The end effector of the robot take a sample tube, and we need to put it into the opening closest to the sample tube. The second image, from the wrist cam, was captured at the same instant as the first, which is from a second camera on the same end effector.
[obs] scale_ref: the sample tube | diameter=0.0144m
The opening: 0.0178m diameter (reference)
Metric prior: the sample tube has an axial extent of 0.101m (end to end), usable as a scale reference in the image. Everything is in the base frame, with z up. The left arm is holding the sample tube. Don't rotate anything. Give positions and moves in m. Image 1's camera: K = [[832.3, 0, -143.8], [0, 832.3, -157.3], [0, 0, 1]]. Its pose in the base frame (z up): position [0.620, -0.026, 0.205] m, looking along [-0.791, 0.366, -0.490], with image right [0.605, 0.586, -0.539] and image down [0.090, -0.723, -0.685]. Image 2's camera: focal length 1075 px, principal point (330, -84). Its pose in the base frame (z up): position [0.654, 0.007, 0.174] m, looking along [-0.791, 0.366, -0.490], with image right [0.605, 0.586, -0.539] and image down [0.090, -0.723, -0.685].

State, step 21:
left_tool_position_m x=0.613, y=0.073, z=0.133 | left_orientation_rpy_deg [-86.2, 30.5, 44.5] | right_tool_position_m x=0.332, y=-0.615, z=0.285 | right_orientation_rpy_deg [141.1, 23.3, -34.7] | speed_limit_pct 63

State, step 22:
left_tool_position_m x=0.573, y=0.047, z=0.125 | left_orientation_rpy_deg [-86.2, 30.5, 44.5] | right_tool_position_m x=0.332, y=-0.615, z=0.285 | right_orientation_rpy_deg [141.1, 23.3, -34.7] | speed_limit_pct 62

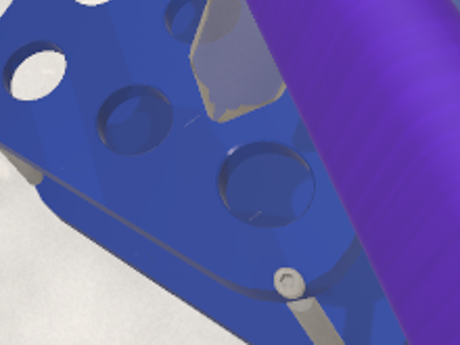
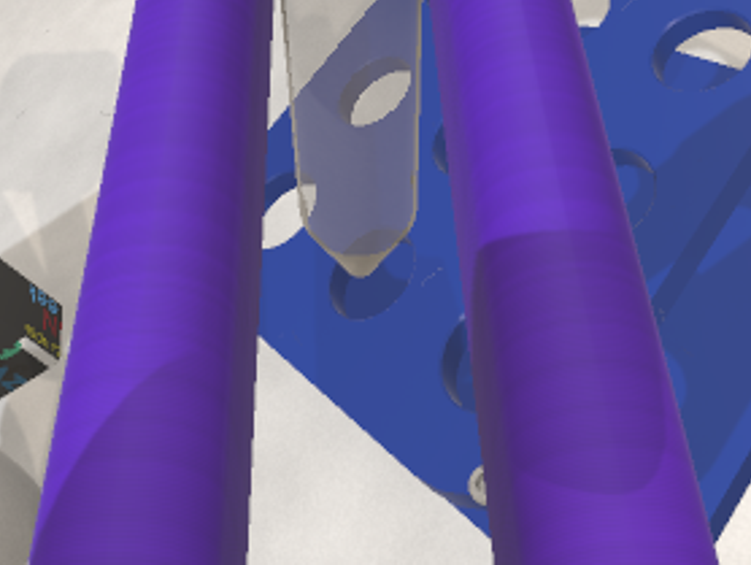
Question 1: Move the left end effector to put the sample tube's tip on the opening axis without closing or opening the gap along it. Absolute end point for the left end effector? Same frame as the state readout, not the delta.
x=0.566, y=0.053, z=0.125

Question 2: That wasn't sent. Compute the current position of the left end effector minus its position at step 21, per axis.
x=-0.040, y=-0.026, z=-0.008
